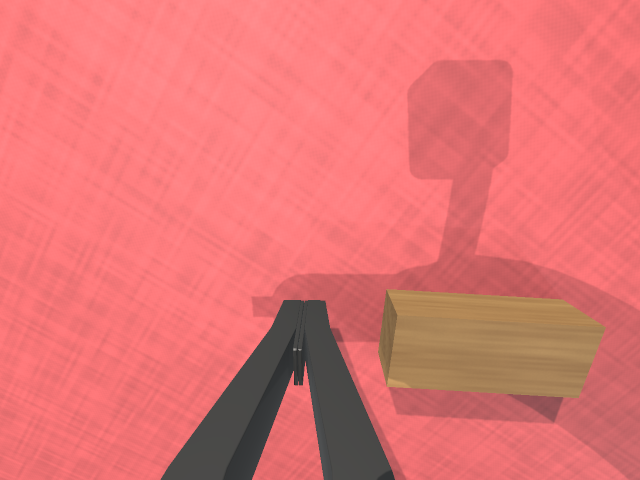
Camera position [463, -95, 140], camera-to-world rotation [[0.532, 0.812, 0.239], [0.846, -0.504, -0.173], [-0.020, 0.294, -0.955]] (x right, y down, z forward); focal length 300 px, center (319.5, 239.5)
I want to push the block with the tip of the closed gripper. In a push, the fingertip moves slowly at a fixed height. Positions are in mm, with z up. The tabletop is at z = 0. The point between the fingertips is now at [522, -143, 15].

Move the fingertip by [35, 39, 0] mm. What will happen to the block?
It slides along with almost no turn.

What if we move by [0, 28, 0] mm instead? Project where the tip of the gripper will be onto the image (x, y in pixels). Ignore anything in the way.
[354, 287]

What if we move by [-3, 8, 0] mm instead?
[315, 303]

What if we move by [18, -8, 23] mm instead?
[308, 384]

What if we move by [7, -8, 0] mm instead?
[298, 332]
